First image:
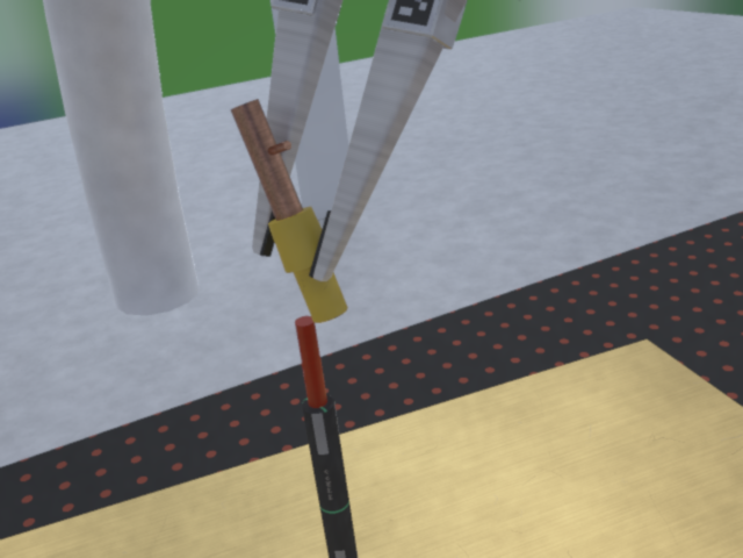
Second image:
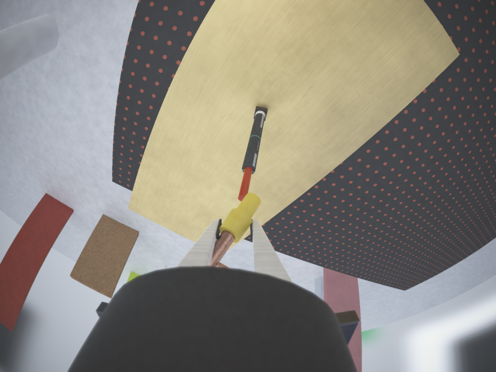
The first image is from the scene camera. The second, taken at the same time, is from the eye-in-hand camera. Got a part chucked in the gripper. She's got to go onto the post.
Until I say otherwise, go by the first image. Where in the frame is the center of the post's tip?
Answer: (304, 320)
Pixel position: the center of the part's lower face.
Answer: (331, 315)
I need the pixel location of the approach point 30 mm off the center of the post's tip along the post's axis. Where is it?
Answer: (290, 236)
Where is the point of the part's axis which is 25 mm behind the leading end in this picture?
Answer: (301, 243)
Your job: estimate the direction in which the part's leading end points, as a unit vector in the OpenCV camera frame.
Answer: [0.36, 0.91, 0.23]
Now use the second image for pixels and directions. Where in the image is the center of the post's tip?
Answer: (242, 198)
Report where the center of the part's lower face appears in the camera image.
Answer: (253, 198)
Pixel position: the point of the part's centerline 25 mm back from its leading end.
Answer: (236, 224)
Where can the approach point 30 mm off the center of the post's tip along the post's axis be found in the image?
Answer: (235, 232)
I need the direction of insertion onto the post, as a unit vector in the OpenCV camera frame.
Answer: [0.14, -0.69, 0.71]
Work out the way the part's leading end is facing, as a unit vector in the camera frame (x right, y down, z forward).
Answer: [0.46, -0.62, 0.64]
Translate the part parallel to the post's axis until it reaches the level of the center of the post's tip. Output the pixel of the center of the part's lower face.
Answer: (254, 196)
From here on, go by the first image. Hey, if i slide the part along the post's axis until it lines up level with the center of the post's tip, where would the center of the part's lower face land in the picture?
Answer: (332, 321)
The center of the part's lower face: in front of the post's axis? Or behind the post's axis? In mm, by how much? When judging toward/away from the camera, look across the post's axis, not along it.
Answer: 3.5 mm in front
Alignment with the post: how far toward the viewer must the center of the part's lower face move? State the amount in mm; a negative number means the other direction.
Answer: -3.5
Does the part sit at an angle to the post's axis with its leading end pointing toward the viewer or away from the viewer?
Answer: Toward
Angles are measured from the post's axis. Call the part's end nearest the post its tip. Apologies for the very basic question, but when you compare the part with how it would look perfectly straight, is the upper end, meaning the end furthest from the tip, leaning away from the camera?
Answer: Yes
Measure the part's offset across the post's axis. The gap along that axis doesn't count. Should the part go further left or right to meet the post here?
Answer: left
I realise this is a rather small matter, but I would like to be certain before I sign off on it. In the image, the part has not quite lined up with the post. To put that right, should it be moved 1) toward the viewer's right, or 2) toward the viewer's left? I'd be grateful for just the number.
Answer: 2
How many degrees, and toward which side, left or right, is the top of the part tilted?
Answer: 13 degrees, left
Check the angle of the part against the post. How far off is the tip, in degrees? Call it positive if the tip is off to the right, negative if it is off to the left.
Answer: +13°
